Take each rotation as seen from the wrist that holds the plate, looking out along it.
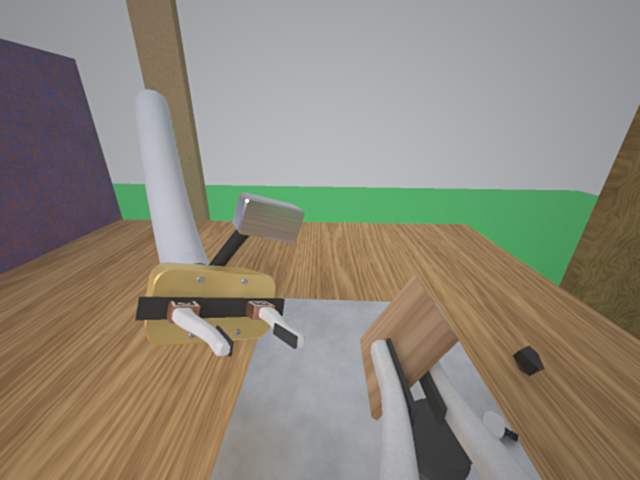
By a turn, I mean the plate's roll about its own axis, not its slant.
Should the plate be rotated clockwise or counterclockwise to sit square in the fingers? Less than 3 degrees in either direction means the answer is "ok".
Counterclockwise
